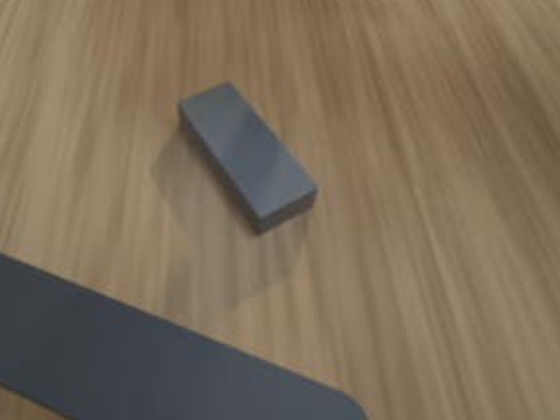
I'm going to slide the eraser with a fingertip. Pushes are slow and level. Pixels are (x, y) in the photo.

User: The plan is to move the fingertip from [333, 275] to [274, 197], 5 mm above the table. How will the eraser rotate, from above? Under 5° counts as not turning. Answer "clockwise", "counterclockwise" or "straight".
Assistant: straight
